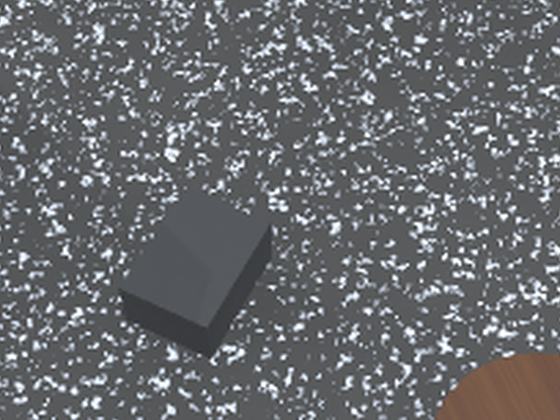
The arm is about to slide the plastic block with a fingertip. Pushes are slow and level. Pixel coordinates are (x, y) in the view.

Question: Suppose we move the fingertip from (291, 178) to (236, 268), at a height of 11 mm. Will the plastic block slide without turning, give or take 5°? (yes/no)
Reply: no
